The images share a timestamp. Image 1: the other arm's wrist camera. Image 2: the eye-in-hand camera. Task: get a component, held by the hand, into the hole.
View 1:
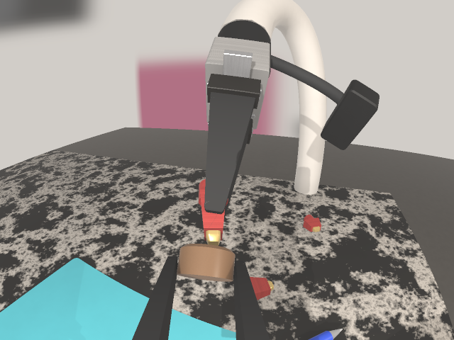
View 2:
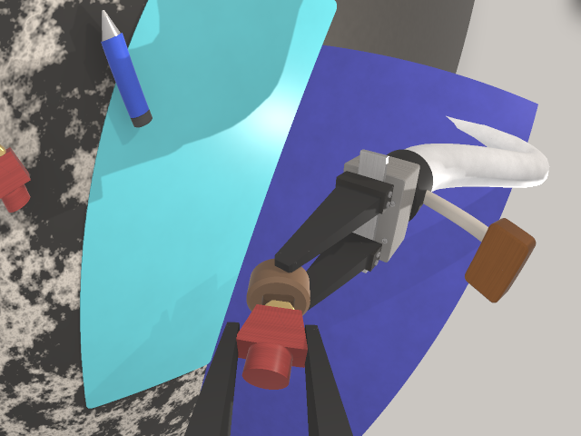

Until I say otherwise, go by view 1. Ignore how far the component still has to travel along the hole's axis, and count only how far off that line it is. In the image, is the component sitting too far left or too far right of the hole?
Right
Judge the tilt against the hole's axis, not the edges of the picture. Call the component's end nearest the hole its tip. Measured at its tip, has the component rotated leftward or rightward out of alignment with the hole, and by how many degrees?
Rightward, 6.3°
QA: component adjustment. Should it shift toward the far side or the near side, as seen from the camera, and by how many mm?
Far side, 1.3 mm
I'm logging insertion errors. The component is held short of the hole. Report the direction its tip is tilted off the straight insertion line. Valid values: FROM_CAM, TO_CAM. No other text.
TO_CAM
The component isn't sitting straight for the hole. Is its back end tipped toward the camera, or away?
Away
